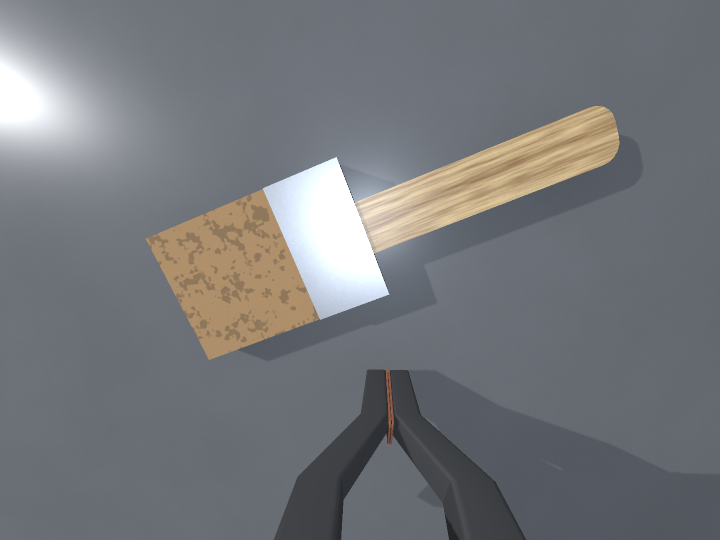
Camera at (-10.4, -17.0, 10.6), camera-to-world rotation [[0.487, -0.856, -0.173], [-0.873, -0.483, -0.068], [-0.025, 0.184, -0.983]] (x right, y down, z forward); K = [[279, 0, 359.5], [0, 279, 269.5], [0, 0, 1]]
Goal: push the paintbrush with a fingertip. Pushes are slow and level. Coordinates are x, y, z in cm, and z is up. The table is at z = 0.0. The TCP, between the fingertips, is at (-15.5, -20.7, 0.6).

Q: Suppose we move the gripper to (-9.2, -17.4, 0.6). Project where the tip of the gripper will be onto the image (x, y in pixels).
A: (395, 192)

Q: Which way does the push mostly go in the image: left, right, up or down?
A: up

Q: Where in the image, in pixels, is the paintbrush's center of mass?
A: (343, 235)

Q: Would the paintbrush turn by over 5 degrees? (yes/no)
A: yes
